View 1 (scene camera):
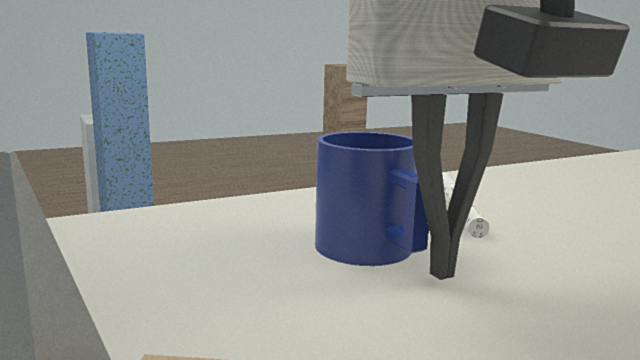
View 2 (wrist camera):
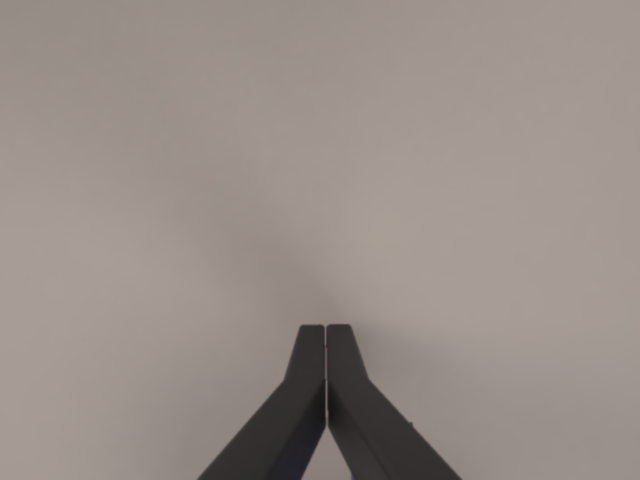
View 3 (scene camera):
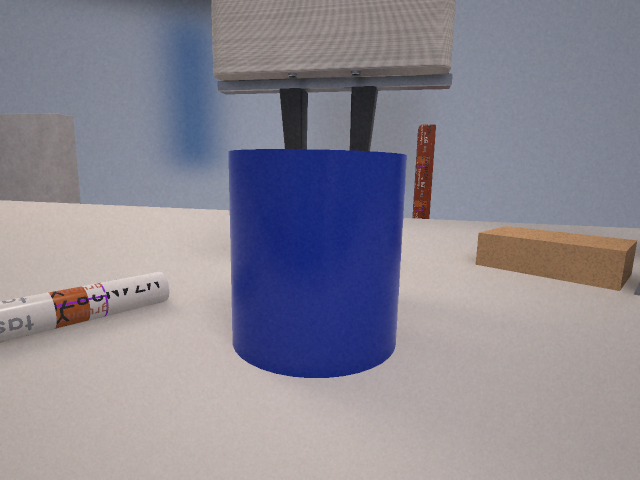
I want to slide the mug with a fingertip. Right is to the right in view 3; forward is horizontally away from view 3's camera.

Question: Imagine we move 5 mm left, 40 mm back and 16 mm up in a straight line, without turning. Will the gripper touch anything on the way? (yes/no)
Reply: yes
